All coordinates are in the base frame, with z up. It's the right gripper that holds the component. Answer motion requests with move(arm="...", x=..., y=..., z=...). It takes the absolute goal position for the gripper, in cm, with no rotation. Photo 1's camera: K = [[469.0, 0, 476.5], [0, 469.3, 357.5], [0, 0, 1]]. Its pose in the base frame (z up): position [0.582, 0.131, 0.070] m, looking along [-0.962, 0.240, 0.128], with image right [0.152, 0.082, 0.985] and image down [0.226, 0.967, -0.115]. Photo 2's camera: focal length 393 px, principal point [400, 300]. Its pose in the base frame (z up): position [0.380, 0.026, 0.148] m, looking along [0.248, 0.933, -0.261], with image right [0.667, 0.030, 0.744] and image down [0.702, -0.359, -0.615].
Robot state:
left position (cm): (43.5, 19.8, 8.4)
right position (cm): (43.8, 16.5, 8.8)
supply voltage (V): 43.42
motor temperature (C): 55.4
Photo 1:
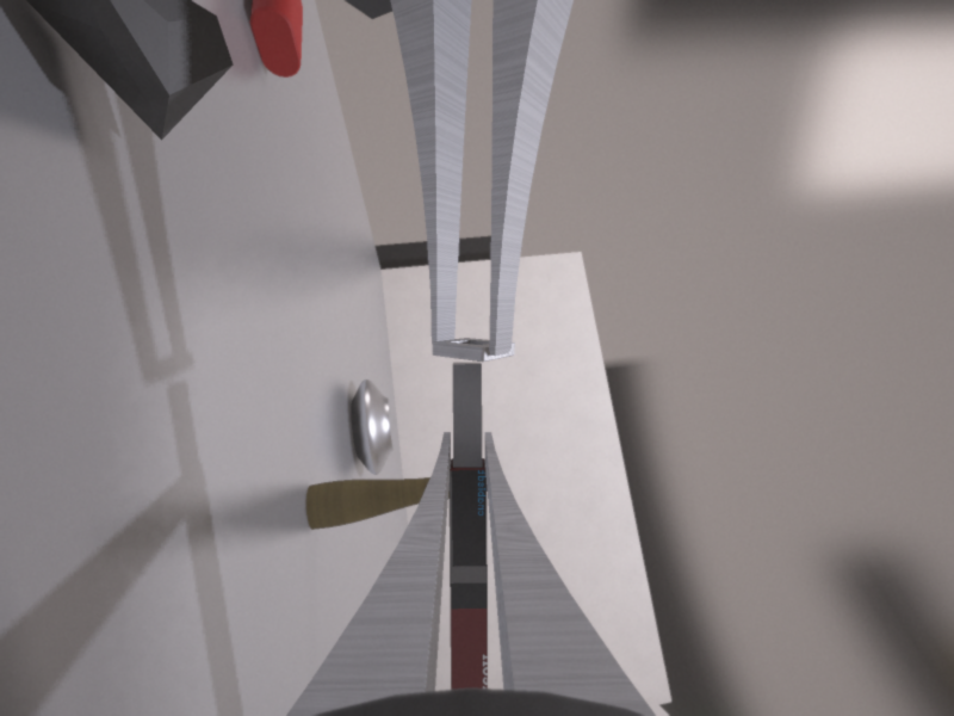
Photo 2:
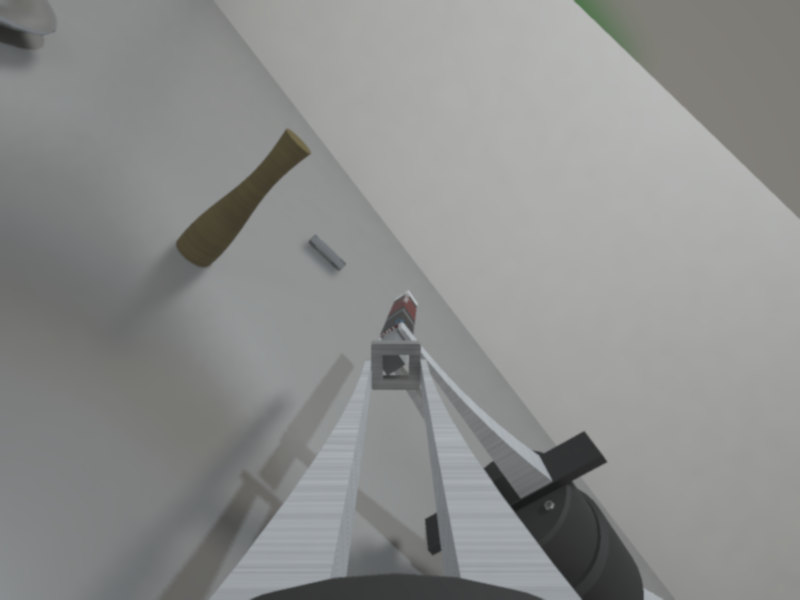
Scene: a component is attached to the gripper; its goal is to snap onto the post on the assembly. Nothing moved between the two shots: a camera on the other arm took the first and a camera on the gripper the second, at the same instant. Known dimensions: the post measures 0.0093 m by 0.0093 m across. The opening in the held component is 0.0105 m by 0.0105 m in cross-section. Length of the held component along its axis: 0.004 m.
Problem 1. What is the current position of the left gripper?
(43.5, 19.8, 8.4)
